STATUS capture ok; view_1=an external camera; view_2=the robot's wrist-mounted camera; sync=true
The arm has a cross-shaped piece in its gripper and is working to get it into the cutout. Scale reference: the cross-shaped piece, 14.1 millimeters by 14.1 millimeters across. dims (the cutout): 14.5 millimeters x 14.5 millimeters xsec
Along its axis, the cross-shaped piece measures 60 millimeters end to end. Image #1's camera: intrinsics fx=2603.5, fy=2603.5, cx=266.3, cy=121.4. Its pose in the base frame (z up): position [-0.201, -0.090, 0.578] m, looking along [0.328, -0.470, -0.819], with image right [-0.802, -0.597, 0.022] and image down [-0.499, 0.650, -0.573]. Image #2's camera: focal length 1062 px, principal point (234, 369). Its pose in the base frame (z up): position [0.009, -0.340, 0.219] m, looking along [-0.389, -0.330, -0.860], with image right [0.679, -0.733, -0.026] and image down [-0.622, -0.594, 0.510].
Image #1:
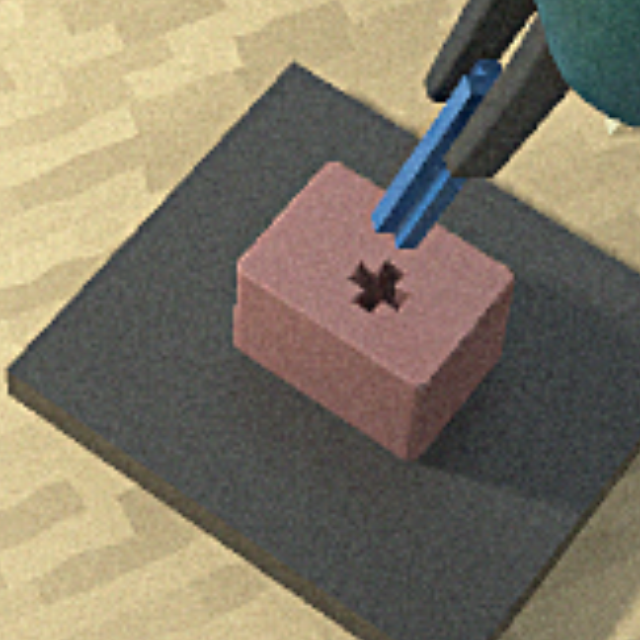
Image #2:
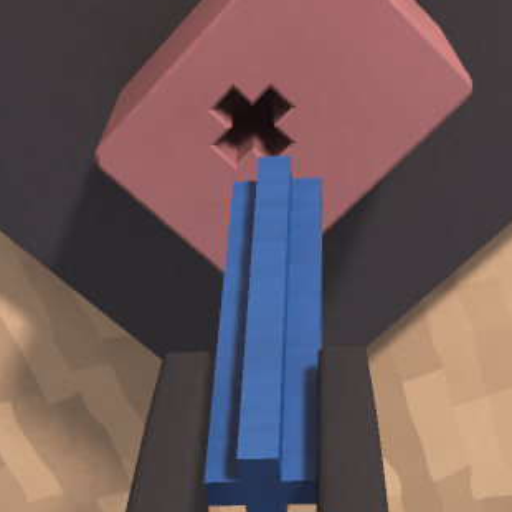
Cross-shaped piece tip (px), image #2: (278, 191)
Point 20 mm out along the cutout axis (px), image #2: (251, 166)

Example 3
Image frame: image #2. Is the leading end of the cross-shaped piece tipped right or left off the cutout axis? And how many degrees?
2° right
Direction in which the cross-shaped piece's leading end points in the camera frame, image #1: [-0.32, 0.54, 0.78]
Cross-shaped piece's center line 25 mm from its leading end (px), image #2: (272, 298)

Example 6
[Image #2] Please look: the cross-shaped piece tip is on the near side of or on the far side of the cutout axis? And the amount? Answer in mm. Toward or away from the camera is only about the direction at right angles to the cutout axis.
4.1 mm to the far side
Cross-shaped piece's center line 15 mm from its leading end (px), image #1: (422, 191)

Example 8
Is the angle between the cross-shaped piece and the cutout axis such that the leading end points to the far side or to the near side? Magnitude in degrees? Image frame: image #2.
17° to the near side

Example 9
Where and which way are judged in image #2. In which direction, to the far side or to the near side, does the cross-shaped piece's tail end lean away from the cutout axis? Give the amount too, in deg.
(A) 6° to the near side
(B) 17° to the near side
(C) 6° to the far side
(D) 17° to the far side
D
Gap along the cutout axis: 20.8 mm
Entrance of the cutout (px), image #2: (252, 127)
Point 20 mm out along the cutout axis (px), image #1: (385, 242)
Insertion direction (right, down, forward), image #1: [-0.02, 0.57, 0.82]
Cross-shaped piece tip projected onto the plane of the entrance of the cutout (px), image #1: (394, 269)
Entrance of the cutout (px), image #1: (380, 286)

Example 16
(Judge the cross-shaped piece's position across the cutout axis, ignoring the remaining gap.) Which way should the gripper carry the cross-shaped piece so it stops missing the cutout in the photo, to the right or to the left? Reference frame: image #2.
It should carry it to the left.

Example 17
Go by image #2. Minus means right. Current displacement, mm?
-4.3 mm
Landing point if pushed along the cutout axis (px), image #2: (276, 149)
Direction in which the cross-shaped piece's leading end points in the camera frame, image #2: [0.06, -0.74, 0.67]
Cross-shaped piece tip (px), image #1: (399, 223)
